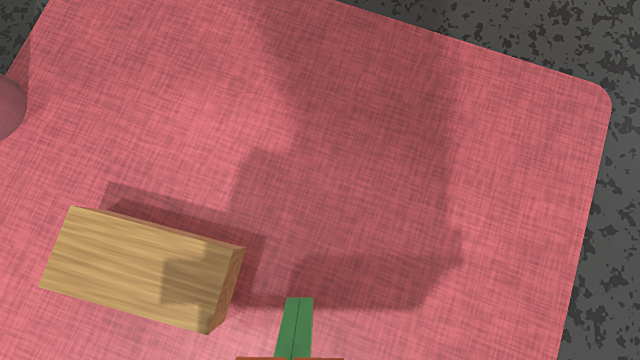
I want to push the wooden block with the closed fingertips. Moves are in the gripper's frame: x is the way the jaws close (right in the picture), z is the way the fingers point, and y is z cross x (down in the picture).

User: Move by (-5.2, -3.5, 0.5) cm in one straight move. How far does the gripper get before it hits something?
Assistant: About 2.9 cm

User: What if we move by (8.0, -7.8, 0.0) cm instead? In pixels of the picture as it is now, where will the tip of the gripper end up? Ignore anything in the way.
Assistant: (493, 134)

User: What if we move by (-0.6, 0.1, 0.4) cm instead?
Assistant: (288, 304)
